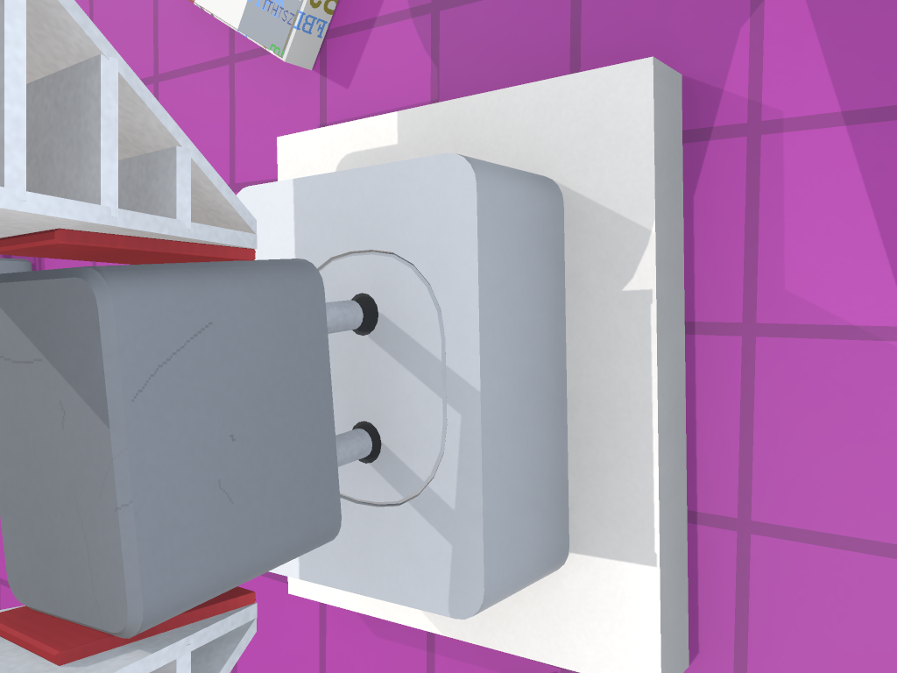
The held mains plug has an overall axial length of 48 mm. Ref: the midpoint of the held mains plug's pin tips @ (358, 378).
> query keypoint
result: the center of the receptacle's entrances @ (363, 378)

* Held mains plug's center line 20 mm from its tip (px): (258, 402)
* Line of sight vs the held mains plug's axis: 40 degrees
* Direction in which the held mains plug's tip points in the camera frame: [0.54, -0.11, 0.84]
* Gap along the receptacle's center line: 1.0 mm
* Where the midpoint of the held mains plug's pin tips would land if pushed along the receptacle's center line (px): (362, 378)
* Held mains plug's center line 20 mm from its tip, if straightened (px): (251, 390)

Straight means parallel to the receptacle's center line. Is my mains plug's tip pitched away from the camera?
Yes.

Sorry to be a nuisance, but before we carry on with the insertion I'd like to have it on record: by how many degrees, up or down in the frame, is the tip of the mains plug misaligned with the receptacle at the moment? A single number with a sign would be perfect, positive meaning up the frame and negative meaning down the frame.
+5°

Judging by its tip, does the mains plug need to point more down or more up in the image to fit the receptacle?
down

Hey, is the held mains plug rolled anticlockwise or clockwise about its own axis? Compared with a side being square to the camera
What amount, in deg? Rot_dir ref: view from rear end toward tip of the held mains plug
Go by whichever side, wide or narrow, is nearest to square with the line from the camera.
Clockwise, 12 degrees
